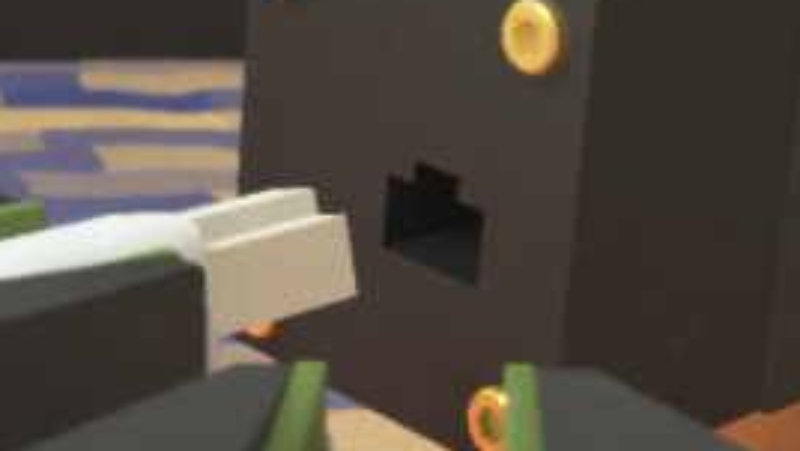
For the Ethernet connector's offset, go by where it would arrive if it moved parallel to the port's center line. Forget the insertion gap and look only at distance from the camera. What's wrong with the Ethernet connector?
Too close to the camera.
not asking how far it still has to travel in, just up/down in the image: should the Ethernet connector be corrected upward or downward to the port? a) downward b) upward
a
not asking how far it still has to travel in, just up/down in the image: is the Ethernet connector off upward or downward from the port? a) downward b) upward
b
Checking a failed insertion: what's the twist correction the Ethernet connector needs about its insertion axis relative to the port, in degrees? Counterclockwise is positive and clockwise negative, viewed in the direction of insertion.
-18°
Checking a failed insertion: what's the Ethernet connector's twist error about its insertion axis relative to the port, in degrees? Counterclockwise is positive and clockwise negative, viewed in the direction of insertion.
18°
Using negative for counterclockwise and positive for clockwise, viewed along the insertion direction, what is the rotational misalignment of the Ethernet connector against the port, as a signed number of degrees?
-18°
